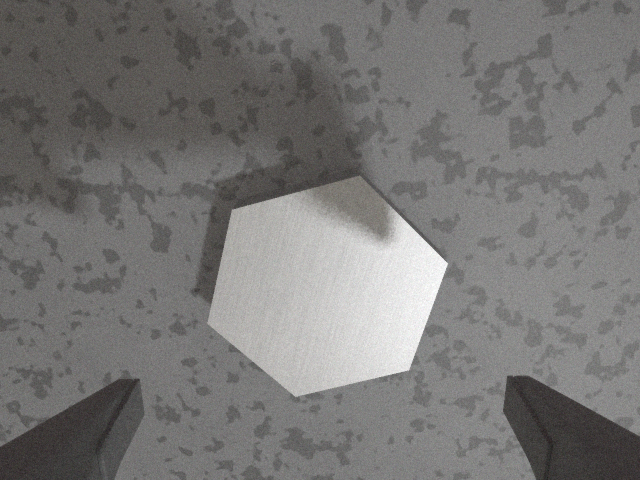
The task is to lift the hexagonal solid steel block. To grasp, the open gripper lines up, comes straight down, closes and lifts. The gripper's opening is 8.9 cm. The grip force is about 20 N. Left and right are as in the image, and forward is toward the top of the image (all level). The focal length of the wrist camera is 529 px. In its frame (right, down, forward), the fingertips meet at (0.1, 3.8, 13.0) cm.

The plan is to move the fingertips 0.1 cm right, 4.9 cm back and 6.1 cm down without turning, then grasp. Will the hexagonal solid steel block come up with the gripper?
No.

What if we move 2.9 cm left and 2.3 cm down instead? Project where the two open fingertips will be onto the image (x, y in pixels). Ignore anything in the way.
(66, 347) and (376, 345)

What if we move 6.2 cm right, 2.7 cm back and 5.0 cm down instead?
(371, 375) and (624, 372)

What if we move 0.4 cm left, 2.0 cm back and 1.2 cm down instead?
(148, 430) and (467, 427)

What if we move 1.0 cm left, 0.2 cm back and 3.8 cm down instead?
(149, 329) and (430, 326)

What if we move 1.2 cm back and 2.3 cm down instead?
(171, 385) and (474, 382)

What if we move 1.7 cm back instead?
(150, 452) and (497, 450)
